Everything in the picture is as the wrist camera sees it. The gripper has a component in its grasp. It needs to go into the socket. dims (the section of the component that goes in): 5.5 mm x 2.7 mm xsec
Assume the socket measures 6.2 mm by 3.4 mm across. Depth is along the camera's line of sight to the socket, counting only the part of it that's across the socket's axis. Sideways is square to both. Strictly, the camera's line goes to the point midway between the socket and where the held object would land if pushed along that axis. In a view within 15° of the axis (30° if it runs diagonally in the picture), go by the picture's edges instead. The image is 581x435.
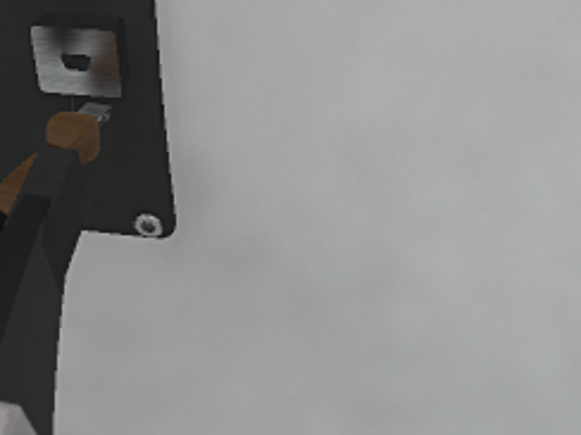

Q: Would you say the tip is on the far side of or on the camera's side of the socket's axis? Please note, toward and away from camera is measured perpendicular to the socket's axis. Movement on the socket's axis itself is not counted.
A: far side

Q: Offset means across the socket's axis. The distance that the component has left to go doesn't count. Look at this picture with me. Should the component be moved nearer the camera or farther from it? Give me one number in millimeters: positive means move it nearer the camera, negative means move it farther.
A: +6.1 mm

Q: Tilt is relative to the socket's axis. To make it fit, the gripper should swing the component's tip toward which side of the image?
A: Left

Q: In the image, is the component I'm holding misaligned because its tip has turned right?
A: Yes
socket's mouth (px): (76, 62)
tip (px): (100, 110)
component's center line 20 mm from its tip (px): (46, 164)

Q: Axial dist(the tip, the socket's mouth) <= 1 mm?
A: yes
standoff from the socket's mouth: 0.7 mm
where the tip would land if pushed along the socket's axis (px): (101, 108)
